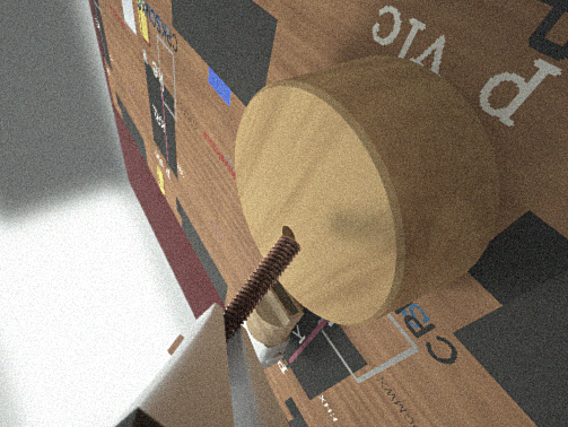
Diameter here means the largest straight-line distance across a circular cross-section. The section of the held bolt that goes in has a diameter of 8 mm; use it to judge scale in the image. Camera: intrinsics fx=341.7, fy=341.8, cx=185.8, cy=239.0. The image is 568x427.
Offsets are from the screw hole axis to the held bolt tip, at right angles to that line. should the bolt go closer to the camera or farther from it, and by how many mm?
farther from the camera, 17 mm

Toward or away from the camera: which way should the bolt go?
Away from the camera

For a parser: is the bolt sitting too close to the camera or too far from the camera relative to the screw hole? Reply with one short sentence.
It is too close to the camera.

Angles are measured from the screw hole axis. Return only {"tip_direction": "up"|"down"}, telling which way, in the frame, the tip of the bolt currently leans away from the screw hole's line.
{"tip_direction": "up"}

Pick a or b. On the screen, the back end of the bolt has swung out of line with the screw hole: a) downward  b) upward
a
